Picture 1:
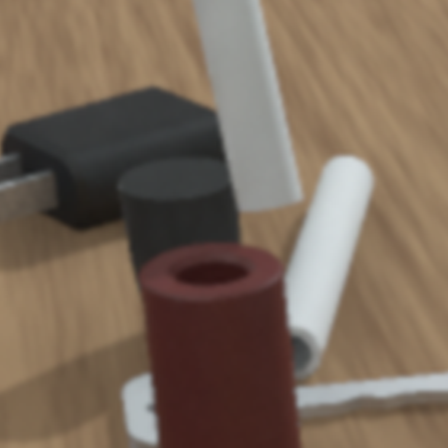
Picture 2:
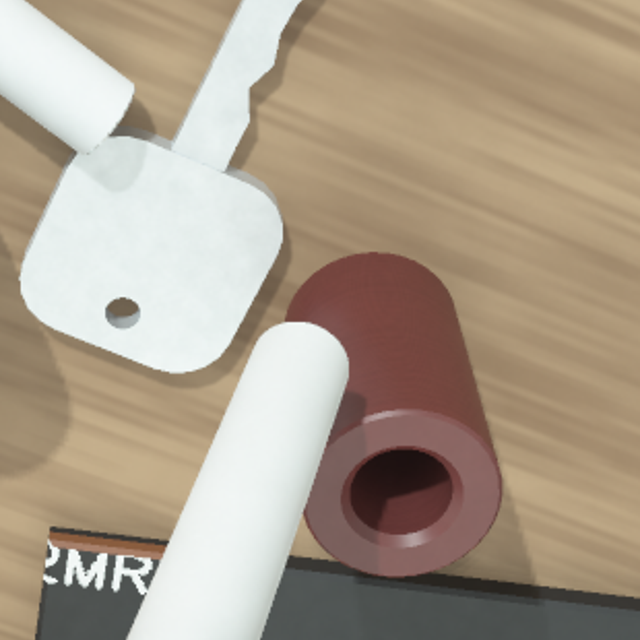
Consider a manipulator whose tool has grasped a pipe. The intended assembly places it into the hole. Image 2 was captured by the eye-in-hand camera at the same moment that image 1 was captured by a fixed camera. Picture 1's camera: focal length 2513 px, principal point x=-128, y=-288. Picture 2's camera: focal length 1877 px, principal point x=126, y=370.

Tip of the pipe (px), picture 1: x=270, y=203
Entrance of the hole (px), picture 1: x=211, y=268
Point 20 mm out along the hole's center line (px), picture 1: x=196, y=127
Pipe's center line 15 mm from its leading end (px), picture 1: x=247, y=99
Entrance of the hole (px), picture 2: x=402, y=497
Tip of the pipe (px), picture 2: x=300, y=365
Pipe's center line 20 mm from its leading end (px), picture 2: x=255, y=480
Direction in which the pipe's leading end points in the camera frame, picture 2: [0.26, -0.48, 0.84]
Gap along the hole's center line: 2.2 mm
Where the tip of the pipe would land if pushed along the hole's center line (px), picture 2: x=298, y=353
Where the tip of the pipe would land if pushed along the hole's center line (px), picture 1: x=272, y=218
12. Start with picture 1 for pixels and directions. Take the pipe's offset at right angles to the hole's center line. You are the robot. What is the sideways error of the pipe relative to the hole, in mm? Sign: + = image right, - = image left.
+9.1 mm
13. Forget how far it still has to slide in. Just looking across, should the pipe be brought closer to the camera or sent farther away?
closer
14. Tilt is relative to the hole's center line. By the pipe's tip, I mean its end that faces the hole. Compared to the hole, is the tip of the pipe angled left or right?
Right.
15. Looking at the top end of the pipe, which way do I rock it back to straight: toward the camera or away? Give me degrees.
Toward the camera, 12°
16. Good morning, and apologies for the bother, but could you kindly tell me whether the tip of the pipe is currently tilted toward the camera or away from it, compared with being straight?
Toward
